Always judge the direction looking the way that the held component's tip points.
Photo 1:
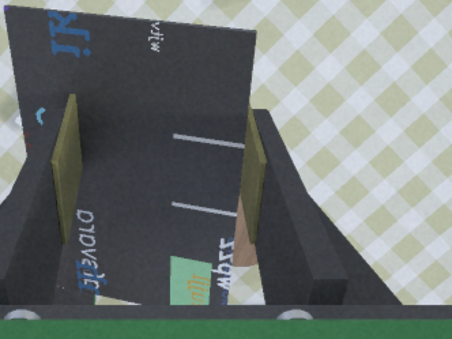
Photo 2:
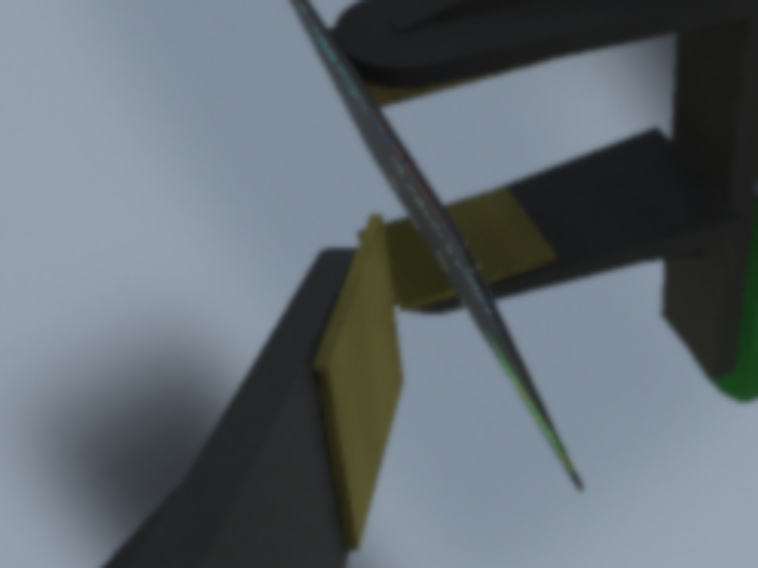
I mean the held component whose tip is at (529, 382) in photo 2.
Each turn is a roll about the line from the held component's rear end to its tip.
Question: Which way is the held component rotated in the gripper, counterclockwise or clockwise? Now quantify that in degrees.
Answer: Clockwise, 15°

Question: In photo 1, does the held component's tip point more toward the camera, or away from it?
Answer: Away
